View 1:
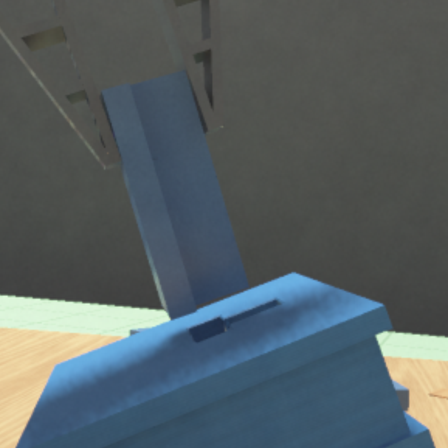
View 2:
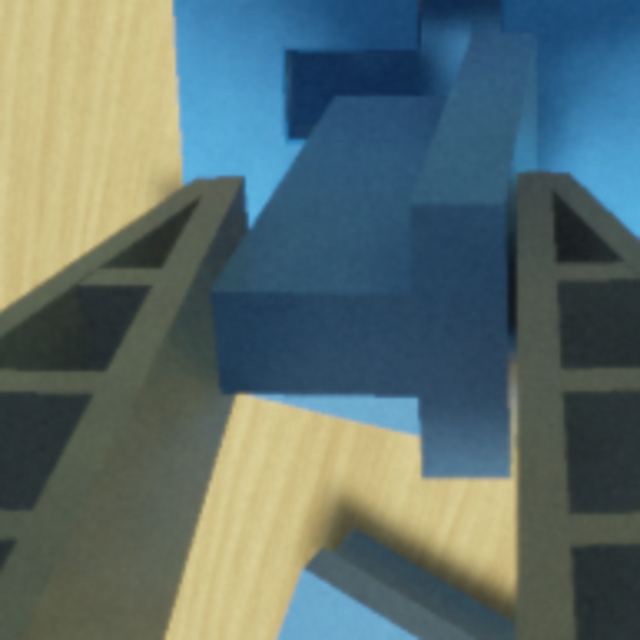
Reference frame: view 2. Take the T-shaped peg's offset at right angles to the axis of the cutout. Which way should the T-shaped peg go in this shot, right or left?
It should go left.
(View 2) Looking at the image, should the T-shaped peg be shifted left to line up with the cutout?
Yes
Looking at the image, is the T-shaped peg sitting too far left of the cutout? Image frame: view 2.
No
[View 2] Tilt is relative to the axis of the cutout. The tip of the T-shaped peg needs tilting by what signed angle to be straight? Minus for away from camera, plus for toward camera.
+4°
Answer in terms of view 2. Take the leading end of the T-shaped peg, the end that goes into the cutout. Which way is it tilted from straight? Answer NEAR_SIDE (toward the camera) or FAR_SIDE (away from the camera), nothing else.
FAR_SIDE
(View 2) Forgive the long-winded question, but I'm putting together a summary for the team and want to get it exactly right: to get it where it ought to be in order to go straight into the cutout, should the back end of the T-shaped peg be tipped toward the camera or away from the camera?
Away
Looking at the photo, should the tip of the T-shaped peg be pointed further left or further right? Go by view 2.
It should be pointed further left.
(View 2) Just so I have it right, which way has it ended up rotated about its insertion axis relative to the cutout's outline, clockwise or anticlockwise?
Anticlockwise
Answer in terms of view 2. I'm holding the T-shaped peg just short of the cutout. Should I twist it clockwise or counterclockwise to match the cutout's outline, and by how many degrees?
Clockwise, 2 degrees.
